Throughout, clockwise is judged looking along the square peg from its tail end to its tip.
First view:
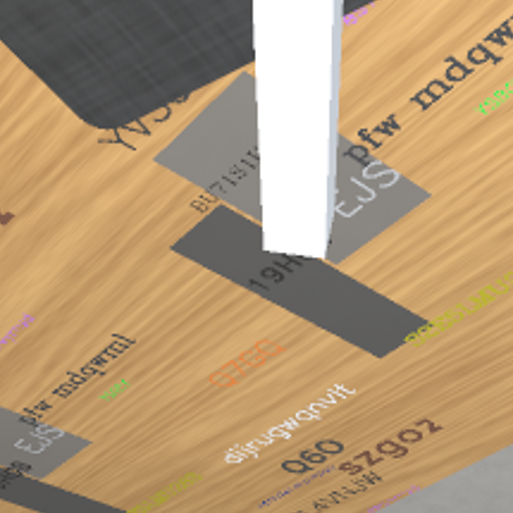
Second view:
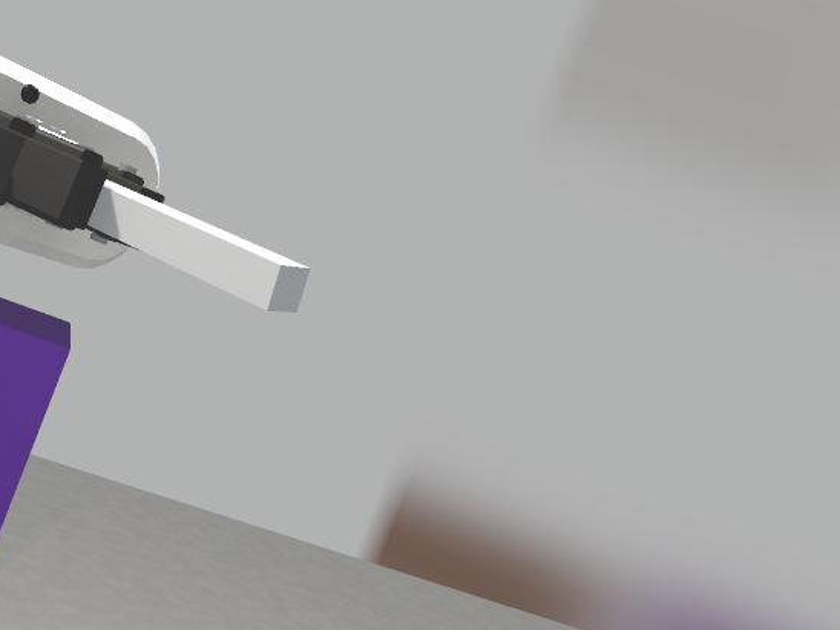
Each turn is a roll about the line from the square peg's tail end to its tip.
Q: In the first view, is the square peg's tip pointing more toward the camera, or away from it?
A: away

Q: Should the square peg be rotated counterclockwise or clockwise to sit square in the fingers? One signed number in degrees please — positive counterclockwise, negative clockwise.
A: 10

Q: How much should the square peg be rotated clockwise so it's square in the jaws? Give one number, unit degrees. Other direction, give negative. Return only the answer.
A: -10

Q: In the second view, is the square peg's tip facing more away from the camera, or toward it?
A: toward
